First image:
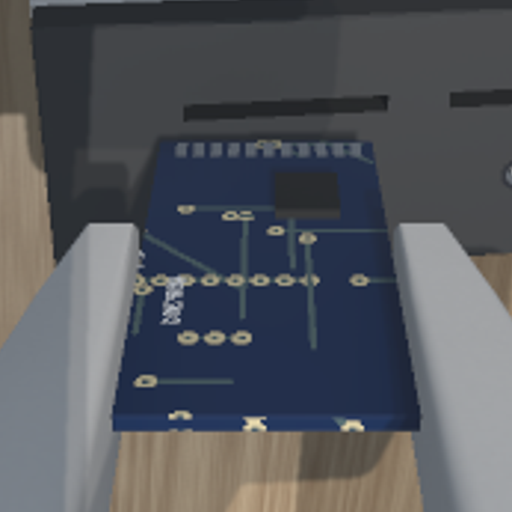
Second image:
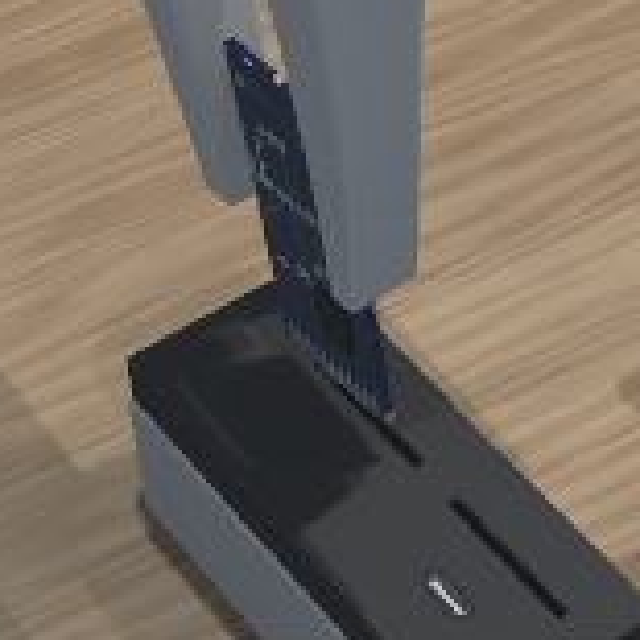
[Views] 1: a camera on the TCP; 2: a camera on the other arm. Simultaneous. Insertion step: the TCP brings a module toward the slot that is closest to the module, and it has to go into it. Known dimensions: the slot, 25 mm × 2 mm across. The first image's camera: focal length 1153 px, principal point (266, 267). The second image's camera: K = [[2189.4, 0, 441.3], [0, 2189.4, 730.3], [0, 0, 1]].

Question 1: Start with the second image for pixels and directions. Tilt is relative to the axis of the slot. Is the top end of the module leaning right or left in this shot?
Left.
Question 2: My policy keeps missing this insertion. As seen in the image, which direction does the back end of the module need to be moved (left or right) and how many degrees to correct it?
Right, 6 degrees
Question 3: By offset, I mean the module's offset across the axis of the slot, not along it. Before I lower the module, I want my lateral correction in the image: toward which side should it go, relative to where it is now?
The right.
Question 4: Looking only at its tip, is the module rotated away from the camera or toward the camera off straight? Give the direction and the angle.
Toward the camera, 5°
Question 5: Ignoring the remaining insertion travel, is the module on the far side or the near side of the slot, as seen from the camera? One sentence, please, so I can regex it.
It is on the far side.
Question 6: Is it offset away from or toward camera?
Away
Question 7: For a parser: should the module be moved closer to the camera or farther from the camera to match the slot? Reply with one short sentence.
It should be moved closer to the camera.
